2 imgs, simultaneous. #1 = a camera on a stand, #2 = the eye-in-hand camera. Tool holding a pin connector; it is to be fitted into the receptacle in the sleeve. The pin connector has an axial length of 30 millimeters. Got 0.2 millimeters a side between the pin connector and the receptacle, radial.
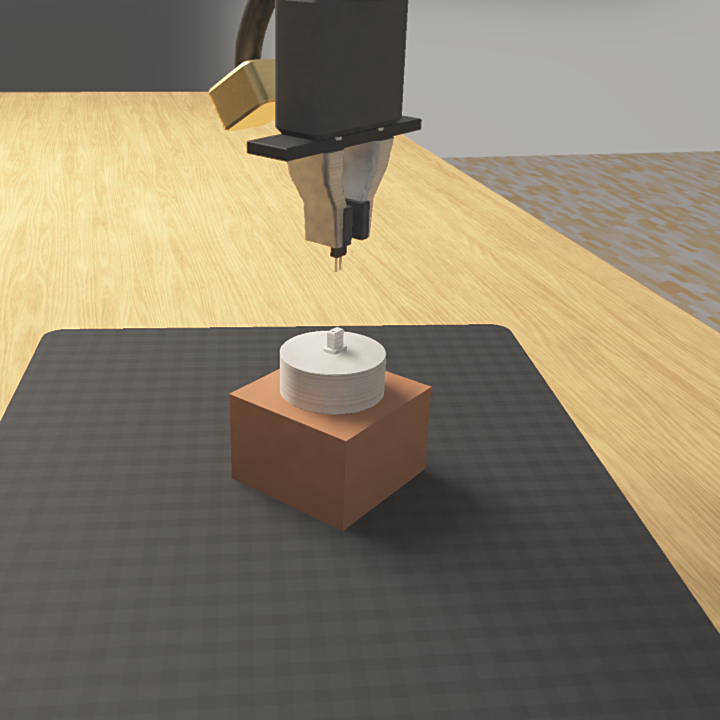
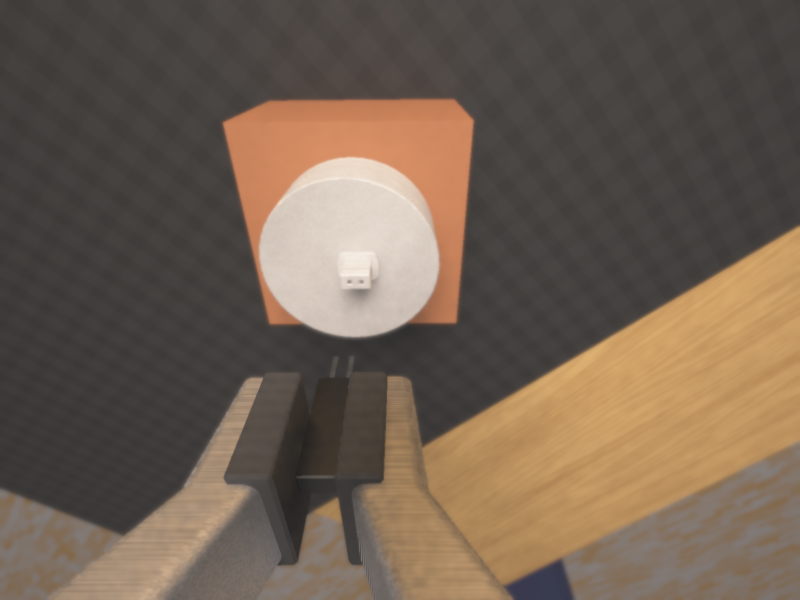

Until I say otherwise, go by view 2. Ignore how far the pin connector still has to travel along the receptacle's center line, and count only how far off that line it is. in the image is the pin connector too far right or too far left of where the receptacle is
too far right
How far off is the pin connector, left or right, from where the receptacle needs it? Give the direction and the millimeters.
0.7 mm right
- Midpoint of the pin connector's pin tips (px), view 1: (338,271)
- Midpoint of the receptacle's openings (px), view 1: (335,330)
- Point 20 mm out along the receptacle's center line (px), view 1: (336,295)
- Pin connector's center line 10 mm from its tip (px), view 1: (338,252)
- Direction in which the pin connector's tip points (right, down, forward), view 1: [-0.04, 0.91, 0.42]
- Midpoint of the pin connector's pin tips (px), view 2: (344,358)
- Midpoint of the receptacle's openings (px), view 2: (355,282)
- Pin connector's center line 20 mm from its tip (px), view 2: (331,432)
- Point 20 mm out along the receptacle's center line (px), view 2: (347,323)
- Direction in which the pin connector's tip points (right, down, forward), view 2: [0.00, -0.55, 0.84]
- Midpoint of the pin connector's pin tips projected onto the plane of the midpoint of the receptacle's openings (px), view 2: (357,282)
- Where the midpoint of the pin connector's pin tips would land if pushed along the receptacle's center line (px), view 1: (336,330)
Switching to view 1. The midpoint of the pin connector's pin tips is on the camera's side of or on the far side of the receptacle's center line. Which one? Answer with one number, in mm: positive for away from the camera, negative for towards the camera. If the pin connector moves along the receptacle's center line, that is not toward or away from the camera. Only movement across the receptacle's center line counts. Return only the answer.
+0.5
